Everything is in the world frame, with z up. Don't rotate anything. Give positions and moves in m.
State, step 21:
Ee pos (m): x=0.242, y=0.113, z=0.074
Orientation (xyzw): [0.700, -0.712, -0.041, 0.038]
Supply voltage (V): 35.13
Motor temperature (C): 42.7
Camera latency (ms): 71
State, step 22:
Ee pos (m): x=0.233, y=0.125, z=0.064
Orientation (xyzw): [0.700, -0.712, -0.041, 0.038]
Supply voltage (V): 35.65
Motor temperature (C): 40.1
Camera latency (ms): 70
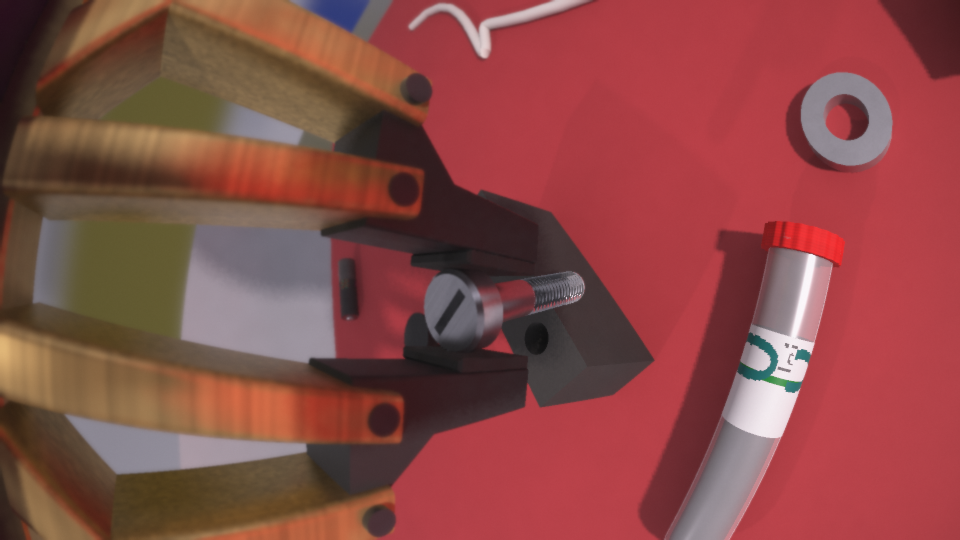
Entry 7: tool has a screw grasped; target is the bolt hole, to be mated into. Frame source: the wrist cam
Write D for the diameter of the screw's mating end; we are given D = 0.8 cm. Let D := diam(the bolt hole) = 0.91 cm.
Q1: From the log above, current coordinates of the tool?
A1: x=0.233, y=0.125, z=0.064
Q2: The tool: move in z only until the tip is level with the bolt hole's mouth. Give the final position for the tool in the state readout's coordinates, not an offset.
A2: x=0.233, y=0.125, z=0.063
